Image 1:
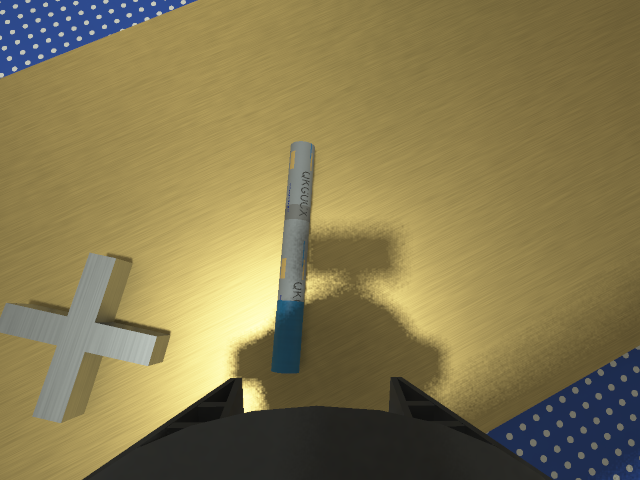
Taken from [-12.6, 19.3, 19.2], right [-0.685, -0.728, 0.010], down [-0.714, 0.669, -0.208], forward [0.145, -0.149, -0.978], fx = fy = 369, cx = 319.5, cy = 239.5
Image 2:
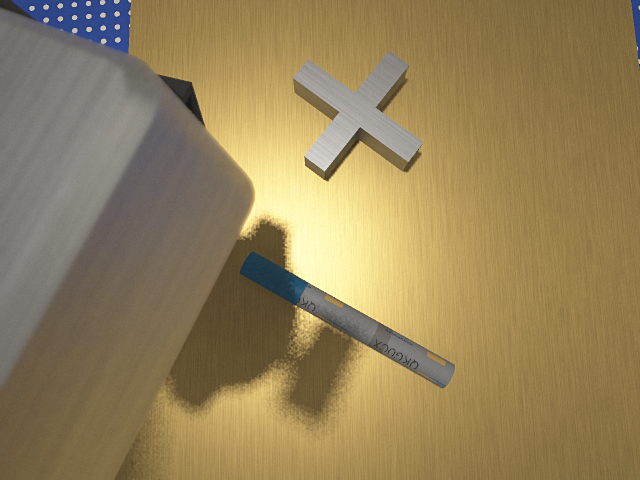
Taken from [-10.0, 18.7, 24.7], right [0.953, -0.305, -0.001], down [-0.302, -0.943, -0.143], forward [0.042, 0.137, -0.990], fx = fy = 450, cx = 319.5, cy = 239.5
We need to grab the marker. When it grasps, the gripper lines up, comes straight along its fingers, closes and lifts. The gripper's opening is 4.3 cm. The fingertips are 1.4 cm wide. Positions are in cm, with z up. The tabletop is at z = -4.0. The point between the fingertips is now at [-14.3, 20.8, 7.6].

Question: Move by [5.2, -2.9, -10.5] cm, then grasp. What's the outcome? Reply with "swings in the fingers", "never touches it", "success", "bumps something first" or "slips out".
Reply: success
